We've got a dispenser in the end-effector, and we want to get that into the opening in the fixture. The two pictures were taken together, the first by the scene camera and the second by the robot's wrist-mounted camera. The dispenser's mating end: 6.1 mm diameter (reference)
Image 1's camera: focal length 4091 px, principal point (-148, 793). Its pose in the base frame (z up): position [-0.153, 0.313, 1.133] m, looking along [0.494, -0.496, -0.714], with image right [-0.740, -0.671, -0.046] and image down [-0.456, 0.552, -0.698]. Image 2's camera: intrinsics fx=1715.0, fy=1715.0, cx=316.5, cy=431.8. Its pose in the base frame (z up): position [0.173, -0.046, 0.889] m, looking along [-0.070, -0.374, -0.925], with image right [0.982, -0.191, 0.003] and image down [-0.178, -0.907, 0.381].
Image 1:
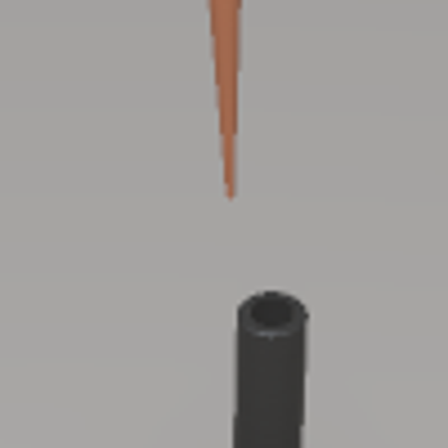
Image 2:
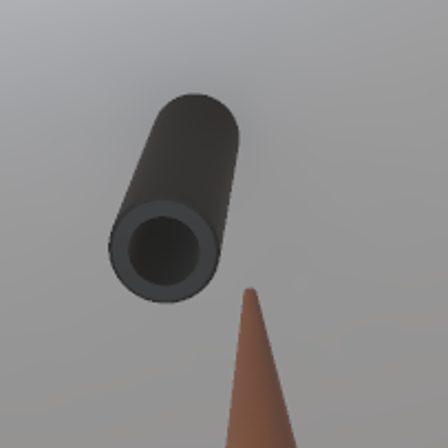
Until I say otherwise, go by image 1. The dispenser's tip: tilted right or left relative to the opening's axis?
Right
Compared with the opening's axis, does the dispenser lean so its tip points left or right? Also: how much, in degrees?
Right, 2°
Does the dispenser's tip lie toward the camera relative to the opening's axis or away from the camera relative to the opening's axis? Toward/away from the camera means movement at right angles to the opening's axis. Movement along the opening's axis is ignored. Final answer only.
Away
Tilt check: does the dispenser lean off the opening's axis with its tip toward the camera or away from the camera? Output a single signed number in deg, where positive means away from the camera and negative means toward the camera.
-2
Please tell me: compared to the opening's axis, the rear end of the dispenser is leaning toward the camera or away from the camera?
Away
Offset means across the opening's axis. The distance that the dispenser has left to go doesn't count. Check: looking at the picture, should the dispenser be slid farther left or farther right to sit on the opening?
Farther right
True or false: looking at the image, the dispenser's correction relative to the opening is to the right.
True
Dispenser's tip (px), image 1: (230, 196)
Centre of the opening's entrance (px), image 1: (272, 312)
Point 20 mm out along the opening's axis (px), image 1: (276, 210)
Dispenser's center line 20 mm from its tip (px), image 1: (227, 87)
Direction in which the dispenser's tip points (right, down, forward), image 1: [0.09, 0.72, 0.69]
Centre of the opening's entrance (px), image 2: (163, 251)
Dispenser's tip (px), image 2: (250, 294)
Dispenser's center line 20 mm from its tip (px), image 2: (255, 369)
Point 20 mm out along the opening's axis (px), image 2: (146, 315)
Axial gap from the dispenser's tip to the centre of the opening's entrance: 18.0 mm
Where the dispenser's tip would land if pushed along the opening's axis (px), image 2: (256, 238)
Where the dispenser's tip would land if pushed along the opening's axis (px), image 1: (227, 287)
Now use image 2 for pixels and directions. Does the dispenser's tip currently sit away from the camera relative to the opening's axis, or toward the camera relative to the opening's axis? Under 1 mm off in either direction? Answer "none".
Toward
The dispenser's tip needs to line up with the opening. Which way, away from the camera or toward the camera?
Away
